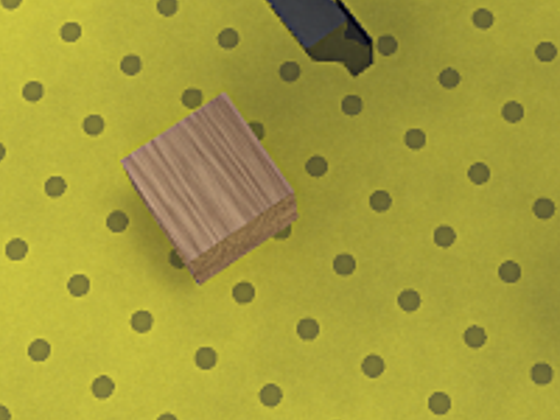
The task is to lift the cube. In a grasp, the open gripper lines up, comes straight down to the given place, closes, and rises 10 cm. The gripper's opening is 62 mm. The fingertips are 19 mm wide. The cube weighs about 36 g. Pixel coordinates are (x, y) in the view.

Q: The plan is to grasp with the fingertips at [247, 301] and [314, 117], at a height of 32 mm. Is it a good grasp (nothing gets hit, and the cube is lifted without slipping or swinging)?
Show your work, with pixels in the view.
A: Way in: clear.
The fingers overlap it by 8 mm from their tips.
They meet a corner or a slope.
That's too steep for friction to hold.
Answer: No
